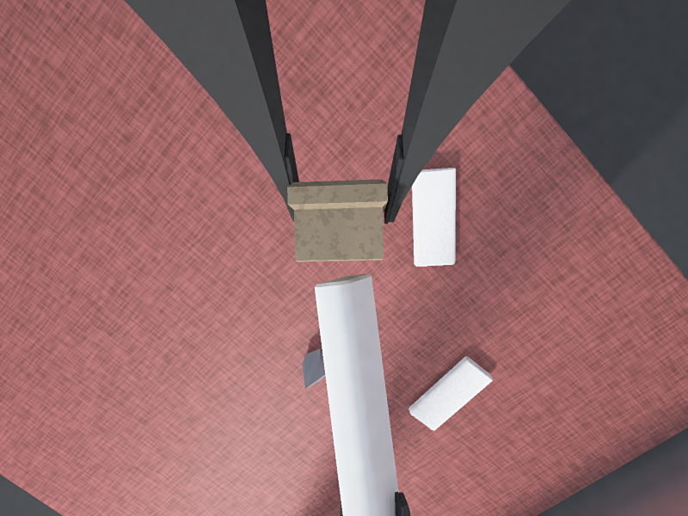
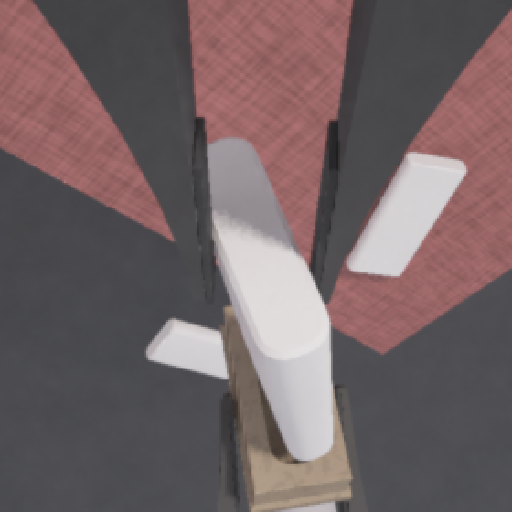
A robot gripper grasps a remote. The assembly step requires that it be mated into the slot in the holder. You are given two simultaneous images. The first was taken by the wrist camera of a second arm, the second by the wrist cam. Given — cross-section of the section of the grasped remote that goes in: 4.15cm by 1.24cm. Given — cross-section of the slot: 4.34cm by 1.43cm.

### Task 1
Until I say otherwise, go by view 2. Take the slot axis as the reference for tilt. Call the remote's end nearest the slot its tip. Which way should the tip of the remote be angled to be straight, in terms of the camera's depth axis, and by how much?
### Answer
Toward the camera, 5°
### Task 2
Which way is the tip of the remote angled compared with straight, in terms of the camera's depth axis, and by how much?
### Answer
Away from the camera, 5°
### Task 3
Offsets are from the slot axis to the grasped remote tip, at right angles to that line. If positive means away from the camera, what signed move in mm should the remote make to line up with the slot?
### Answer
+2.3 mm
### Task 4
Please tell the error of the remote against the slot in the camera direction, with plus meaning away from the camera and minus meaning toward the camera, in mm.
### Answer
-2.3 mm
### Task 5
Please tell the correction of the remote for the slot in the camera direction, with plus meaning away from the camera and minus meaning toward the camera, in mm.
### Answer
+2.3 mm
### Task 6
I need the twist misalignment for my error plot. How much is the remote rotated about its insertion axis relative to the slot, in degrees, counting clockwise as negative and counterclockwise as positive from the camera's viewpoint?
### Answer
11°
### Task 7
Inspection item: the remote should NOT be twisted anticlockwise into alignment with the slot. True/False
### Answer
True
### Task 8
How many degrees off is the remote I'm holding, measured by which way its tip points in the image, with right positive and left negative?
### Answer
5°
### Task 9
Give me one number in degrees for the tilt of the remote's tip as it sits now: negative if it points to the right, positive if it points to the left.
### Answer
-5°
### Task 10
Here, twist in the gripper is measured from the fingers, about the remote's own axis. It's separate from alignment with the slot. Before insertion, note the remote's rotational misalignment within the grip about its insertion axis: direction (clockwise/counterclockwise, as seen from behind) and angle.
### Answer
Counterclockwise, 23°
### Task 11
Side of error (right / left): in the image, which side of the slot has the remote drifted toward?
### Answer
Right
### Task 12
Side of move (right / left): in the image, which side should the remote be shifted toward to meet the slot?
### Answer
Left
